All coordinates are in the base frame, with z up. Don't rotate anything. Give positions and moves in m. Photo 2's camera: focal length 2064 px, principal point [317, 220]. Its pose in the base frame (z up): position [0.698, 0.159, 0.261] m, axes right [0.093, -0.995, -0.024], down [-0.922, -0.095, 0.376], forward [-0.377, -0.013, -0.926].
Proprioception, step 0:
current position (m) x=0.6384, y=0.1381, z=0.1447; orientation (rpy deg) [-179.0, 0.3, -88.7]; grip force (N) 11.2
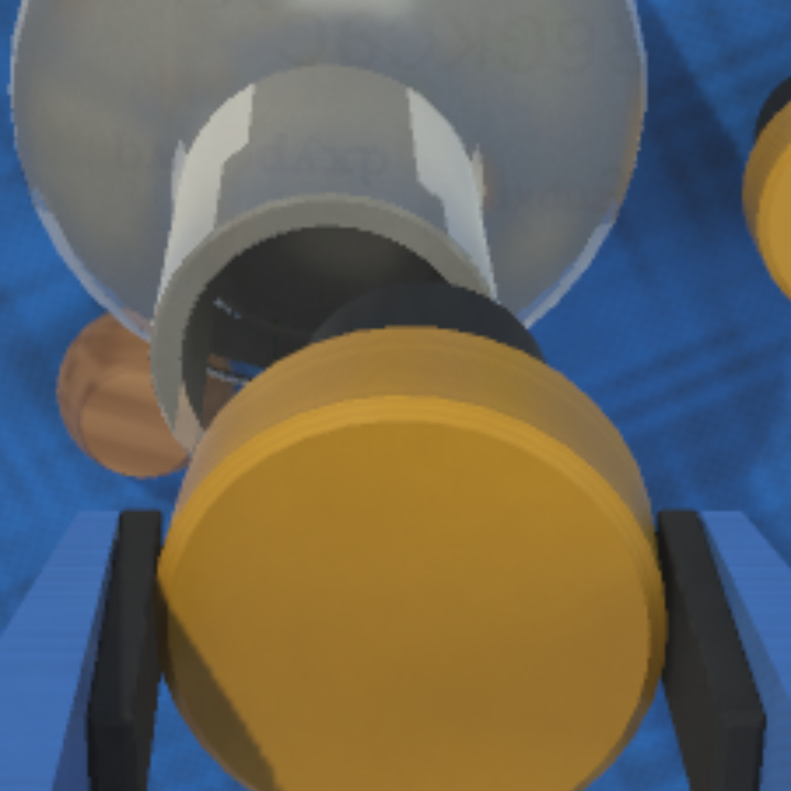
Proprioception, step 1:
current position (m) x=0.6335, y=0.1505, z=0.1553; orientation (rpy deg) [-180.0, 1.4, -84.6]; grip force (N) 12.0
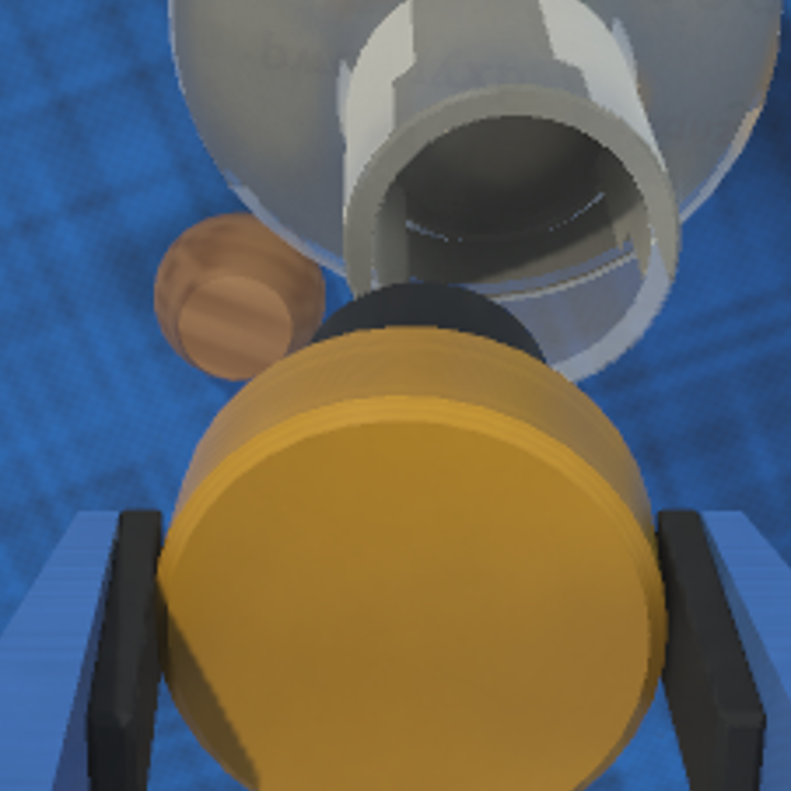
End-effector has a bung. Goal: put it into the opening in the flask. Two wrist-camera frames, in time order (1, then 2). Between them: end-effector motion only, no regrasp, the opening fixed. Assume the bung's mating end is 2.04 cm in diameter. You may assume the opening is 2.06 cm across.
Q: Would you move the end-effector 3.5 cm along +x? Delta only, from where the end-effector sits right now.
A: x=0.0350, y=0.0000, z=0.0000

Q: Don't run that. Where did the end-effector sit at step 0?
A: x=0.6384, y=0.1381, z=0.1447

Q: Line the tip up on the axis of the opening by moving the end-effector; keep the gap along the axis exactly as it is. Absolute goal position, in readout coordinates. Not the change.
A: x=0.6397, y=0.1443, z=0.1553
